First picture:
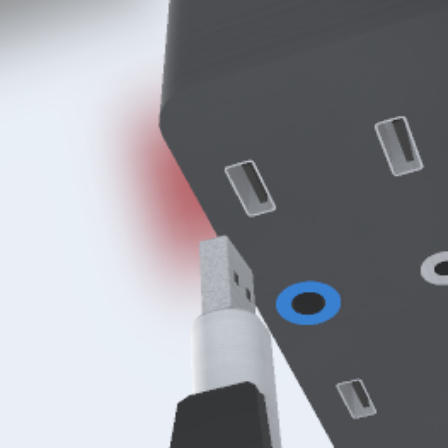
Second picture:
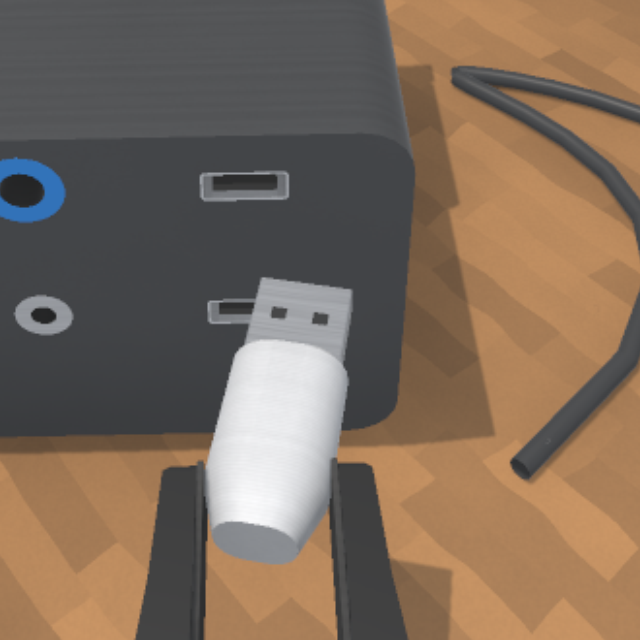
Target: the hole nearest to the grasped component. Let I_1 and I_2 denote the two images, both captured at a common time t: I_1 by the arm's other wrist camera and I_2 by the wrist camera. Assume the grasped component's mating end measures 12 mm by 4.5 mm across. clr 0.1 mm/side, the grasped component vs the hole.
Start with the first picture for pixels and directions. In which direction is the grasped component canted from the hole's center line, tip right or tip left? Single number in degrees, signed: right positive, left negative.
-2.9
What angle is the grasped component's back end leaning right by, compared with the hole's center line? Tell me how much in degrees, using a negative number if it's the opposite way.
2.9
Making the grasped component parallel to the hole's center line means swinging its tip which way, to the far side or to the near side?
far side
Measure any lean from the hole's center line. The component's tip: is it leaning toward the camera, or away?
toward
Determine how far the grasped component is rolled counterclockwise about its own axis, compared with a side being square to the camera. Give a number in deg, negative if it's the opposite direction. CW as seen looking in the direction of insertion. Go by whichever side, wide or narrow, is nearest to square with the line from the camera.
18.7
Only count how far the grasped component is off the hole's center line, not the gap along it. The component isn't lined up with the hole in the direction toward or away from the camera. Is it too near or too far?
Too near
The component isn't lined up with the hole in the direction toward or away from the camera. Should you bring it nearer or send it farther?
Farther
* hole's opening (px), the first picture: [250, 188]
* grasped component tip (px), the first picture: [226, 256]
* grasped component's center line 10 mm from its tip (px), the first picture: [230, 316]
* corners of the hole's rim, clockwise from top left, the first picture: [225, 168], [251, 161], [274, 208], [250, 215]
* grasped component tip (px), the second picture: [306, 294]
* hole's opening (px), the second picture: [244, 186]
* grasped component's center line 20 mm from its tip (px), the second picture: [279, 423]
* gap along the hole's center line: 22.0 mm
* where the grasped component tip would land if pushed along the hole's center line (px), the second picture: [299, 176]
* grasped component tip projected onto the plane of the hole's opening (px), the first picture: [225, 159]
